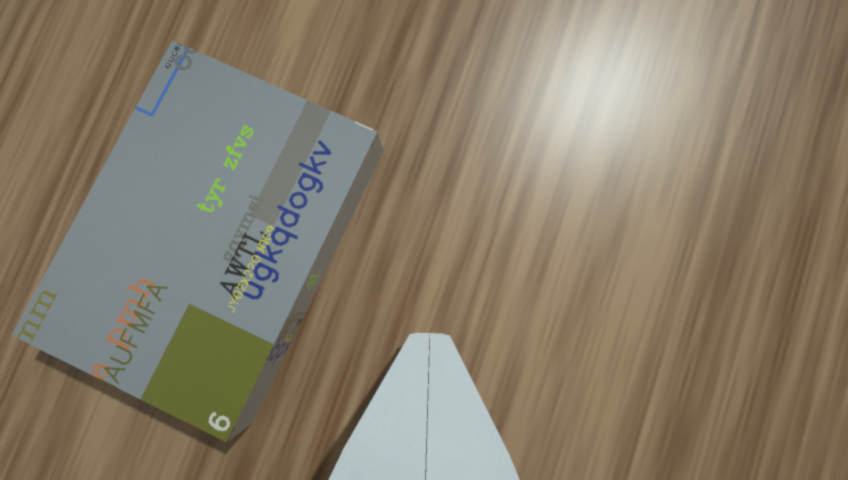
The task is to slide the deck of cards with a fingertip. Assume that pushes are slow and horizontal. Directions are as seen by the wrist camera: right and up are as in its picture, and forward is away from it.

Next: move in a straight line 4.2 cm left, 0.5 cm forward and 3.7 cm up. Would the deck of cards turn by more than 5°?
Yes
